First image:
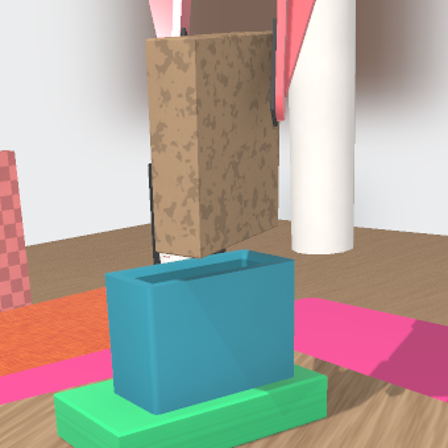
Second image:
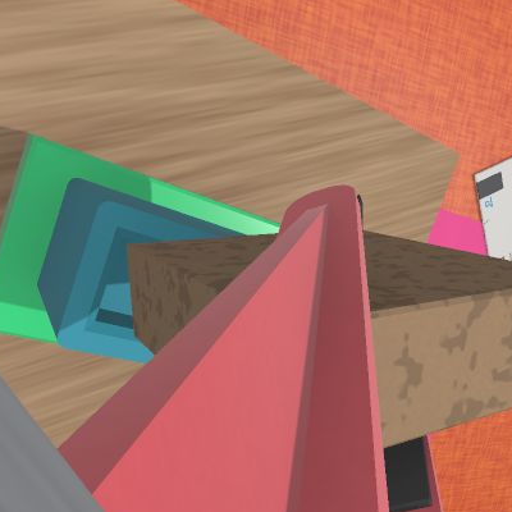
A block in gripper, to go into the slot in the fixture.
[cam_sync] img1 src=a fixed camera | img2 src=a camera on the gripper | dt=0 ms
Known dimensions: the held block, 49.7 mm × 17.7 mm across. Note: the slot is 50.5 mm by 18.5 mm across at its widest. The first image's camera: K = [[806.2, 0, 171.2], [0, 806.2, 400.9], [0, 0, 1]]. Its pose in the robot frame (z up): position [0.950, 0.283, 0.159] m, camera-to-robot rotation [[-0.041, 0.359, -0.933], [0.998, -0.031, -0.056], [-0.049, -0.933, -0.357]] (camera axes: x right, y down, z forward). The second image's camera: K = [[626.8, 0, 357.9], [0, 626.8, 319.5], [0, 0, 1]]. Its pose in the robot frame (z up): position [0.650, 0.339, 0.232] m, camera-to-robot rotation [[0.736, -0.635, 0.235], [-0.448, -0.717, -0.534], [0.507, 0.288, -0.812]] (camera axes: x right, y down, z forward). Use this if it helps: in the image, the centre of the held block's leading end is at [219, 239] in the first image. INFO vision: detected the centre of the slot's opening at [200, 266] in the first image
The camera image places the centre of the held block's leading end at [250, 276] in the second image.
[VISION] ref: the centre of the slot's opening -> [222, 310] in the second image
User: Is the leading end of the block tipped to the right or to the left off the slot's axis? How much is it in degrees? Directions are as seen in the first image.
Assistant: left, 1°
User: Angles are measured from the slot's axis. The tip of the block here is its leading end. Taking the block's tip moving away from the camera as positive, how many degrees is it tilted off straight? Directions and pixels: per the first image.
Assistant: 4°
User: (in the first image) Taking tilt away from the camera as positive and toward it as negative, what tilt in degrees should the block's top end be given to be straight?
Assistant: +4°
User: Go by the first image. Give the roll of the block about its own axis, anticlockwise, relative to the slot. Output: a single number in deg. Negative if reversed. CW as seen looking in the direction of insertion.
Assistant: 21
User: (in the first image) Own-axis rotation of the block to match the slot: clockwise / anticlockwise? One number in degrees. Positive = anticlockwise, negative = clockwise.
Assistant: -21
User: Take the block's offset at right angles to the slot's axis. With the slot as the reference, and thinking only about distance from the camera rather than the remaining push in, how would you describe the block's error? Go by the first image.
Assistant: Closer to the camera than the target
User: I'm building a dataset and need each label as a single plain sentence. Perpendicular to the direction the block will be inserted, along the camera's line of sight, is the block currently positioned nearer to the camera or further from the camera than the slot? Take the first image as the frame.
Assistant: It is positioned nearer to the camera.
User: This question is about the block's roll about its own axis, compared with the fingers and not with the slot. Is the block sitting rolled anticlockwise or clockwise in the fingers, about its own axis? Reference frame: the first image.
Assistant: clockwise
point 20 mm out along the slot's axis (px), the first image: [198, 210]
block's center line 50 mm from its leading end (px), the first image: [217, 83]
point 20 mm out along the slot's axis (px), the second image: [255, 337]
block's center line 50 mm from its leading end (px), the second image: [393, 336]
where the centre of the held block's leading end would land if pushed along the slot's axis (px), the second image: [232, 265]
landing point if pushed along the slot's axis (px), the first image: [220, 270]
